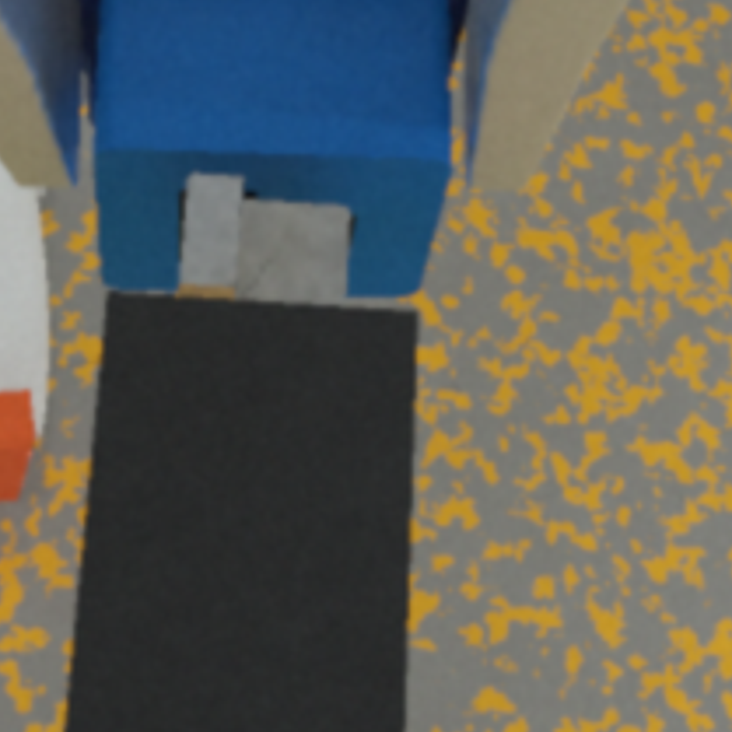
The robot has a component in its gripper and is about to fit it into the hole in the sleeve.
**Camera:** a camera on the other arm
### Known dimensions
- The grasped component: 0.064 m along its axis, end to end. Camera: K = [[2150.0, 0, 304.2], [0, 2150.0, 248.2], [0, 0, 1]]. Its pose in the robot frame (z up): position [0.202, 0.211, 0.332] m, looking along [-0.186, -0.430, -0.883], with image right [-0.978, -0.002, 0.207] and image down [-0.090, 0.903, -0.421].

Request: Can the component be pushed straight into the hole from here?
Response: Not yet. Swing the component's tail end 3° right, pivoting on its tip. Move the component 9.1 mm to the far side. Then guide it straight in.
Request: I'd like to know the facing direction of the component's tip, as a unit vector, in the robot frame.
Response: [-0.05, -1.00, 0.02]
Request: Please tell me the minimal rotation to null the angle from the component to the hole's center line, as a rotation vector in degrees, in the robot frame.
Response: [0, 0, 3]
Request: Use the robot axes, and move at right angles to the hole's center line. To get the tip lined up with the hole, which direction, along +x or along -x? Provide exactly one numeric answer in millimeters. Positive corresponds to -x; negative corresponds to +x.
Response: 1.6
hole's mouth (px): (266,229)
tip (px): (268,212)
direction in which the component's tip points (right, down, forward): [0.05, -0.91, 0.42]
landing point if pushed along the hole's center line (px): (269,168)
